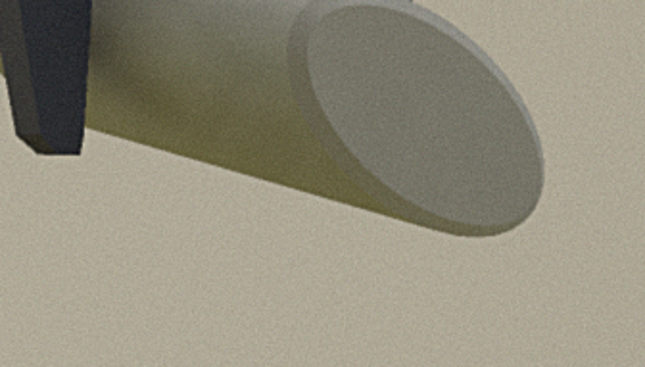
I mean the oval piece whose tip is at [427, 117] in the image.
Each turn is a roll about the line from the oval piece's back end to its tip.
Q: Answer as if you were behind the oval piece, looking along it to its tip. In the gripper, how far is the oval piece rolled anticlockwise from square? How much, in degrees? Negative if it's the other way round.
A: 30
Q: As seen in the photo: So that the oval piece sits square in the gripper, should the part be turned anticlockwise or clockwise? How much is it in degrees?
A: Anticlockwise, 30°
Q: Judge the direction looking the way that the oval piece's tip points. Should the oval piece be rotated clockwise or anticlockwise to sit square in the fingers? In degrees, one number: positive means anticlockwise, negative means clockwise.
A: -30
